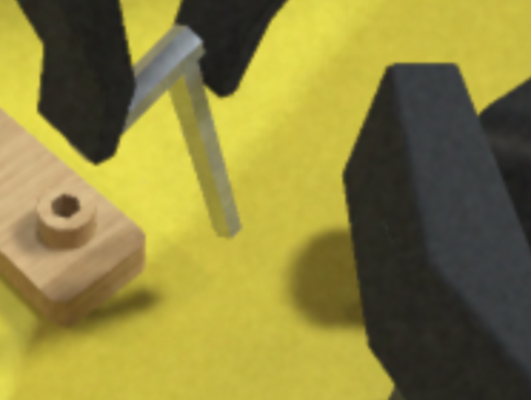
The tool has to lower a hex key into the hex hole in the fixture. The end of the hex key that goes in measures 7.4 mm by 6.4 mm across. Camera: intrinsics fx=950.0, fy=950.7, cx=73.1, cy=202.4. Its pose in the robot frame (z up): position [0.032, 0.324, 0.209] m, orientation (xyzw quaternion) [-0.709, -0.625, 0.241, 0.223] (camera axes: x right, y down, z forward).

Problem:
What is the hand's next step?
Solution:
Swing the hex key's top 11° right and 10° away from the camera, pivoting on its tip. Shift the hex key 40 mm left and 8 mm away from the camera. Then push it straight in.

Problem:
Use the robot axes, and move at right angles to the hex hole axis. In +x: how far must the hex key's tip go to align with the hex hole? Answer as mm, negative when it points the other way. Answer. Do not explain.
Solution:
-14

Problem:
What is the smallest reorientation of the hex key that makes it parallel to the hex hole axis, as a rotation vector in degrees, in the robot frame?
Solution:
[-13, -8, 0]

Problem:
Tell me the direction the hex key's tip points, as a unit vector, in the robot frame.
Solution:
[-0.15, 0.22, -0.96]
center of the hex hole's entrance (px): (65, 205)
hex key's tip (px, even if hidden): (226, 226)
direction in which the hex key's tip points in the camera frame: [0.27, 0.45, 0.85]
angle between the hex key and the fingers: 30°
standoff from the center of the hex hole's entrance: 2 mm
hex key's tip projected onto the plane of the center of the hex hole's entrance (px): (226, 231)
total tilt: 15°
